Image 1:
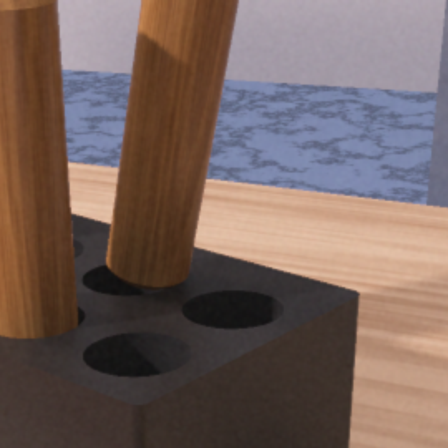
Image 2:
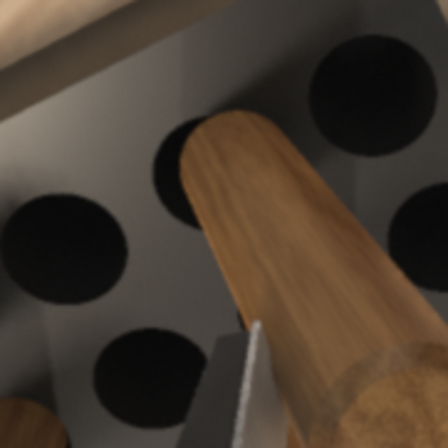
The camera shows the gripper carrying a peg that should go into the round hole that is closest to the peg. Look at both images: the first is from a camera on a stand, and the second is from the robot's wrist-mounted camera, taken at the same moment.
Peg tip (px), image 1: (146, 273)
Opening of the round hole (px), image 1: (130, 278)
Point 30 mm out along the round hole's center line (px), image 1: (124, 140)
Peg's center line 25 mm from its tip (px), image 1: (163, 165)
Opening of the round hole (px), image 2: (216, 174)
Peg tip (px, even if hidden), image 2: (234, 162)
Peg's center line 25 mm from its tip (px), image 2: (260, 203)
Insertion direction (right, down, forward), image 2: [-0.08, -0.39, 0.92]
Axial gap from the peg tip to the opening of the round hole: 2 mm
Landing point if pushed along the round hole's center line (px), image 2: (235, 159)
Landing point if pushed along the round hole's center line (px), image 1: (146, 280)
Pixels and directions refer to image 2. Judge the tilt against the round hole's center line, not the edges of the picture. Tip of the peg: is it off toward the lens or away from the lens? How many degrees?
Away from the lens, 8.0°
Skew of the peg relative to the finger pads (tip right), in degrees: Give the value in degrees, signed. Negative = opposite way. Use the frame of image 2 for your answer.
-16.9
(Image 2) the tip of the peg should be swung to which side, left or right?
right
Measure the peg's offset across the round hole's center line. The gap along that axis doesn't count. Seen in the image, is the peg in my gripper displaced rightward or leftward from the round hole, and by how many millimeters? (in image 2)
Rightward, 3 mm
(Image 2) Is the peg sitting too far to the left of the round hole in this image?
No
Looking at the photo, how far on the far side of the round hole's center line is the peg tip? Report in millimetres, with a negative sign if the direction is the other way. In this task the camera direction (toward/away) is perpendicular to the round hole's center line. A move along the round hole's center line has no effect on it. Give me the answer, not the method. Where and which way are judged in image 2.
-3
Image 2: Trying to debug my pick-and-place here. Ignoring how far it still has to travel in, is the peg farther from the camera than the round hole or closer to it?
Closer
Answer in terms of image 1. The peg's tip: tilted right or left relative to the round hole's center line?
Left
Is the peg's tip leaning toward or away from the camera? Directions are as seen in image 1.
It's leaning away from the camera.
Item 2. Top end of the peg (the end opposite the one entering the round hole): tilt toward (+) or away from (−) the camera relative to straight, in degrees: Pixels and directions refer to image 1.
7.6°
